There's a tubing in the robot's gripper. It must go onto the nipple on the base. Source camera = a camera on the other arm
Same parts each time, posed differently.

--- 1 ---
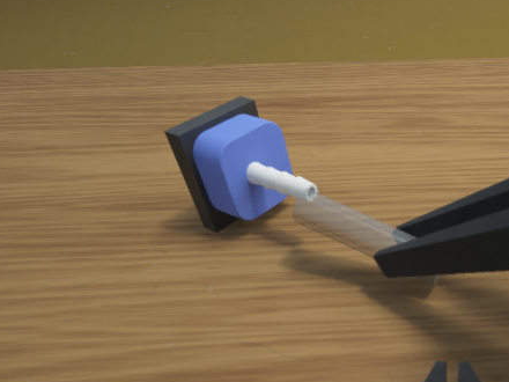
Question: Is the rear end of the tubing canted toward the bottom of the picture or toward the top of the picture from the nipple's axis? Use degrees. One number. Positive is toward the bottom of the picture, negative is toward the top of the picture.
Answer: +5
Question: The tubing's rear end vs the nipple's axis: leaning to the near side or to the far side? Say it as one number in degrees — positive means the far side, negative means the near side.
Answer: +16
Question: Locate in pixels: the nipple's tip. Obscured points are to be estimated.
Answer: (311, 192)

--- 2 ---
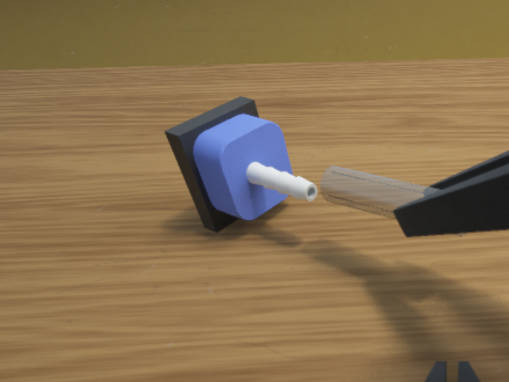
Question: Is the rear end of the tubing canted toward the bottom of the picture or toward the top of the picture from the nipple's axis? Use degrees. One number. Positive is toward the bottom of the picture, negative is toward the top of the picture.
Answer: -4
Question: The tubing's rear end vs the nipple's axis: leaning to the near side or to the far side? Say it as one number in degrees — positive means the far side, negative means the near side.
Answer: -3
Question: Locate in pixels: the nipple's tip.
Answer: (311, 192)

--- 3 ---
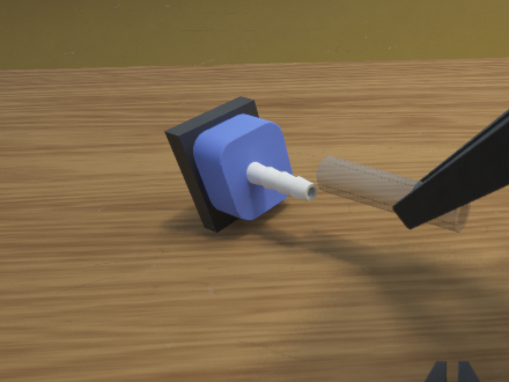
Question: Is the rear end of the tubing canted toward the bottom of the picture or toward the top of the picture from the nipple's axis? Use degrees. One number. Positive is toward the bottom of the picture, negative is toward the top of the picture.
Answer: -2
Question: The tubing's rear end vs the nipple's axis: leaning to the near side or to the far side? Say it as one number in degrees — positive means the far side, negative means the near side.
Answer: +5
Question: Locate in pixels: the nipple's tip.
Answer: (311, 192)

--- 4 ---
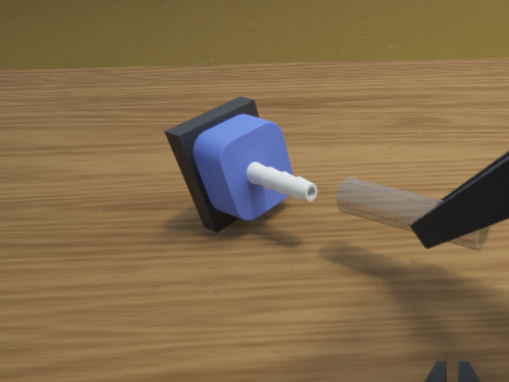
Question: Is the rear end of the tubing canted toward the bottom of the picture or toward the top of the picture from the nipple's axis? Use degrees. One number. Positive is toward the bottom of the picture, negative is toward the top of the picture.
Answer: -3
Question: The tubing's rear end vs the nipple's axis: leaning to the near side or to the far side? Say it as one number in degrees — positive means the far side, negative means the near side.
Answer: +1
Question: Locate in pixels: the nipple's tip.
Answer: (311, 192)

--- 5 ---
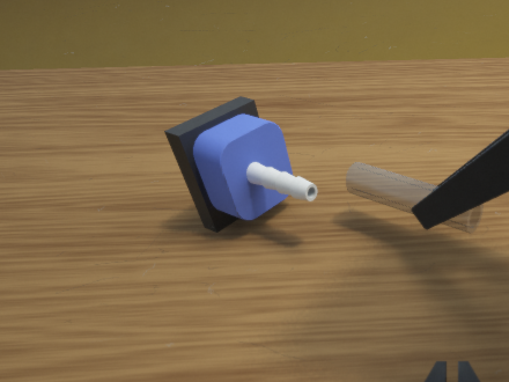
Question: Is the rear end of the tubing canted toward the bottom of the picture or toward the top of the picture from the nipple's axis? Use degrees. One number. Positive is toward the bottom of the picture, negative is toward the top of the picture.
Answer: 0
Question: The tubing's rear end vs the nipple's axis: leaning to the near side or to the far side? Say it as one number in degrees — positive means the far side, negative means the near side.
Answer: 0
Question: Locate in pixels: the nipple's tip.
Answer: (311, 192)

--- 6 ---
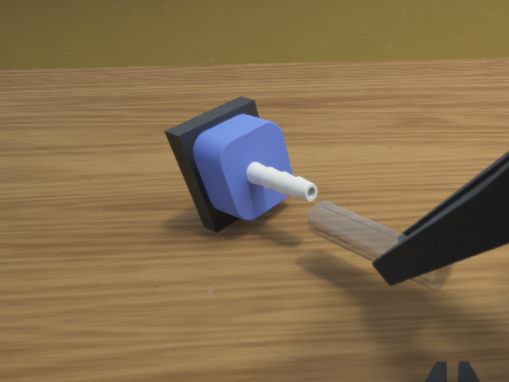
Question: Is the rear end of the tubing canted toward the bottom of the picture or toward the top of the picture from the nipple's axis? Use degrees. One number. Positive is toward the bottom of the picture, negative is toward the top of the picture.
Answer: +3
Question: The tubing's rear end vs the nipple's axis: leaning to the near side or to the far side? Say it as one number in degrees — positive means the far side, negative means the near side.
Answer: -4
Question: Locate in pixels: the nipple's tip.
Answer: (311, 192)

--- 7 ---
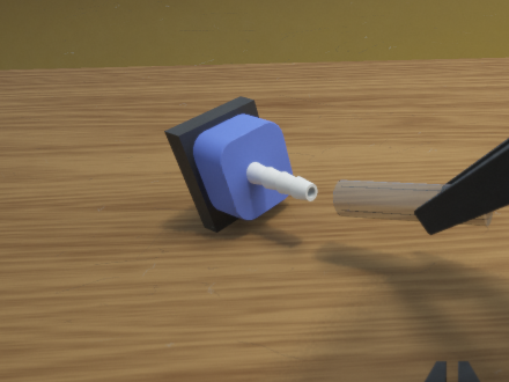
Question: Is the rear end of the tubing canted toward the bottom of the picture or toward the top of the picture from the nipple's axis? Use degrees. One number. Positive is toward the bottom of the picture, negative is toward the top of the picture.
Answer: -14
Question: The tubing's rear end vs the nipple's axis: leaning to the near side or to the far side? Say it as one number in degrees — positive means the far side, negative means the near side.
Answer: +5
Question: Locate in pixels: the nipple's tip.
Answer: (311, 192)
